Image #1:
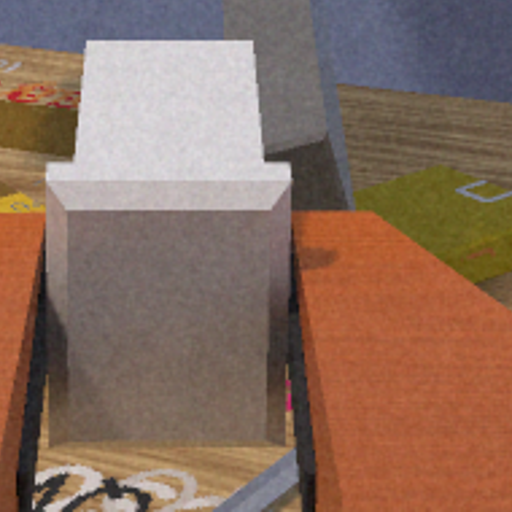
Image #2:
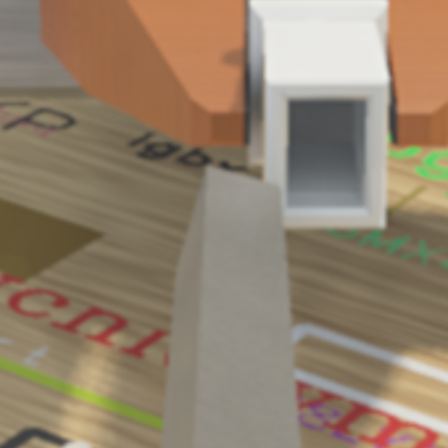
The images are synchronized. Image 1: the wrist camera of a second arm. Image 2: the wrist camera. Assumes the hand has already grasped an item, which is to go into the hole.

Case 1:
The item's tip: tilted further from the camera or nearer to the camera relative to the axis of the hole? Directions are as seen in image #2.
Further

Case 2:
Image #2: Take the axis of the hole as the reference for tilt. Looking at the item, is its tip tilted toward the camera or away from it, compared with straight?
away

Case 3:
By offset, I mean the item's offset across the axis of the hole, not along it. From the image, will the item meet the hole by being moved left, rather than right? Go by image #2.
No

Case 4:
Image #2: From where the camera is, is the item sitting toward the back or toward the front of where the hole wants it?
back

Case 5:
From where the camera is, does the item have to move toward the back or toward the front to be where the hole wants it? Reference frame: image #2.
front

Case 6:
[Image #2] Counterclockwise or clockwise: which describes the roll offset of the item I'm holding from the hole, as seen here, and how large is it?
Clockwise, 16°.

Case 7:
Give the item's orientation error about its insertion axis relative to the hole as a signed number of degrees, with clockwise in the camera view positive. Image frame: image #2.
16°

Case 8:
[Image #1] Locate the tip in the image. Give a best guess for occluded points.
[297, 208]

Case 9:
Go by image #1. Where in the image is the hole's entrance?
[169, 137]

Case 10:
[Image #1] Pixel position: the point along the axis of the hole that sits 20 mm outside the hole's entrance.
[169, 39]

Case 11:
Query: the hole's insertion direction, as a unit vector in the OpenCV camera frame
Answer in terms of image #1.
[0.04, 0.29, -0.95]

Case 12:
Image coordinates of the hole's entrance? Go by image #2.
[326, 155]

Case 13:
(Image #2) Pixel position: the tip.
[228, 226]

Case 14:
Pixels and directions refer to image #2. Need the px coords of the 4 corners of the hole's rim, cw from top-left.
[287, 100], [367, 100], [365, 210], [285, 210]

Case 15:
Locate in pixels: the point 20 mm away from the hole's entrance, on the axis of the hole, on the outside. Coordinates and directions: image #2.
[335, 223]

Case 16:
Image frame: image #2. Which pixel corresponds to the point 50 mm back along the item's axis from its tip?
[226, 408]

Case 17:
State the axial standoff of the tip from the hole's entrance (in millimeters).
2 mm

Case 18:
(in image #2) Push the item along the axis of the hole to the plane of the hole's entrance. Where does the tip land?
[228, 219]

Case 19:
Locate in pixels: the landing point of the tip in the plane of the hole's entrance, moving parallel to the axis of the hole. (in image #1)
[298, 220]

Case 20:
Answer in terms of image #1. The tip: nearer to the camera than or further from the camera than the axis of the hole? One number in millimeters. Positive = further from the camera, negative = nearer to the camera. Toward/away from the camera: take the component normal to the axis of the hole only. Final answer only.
+8
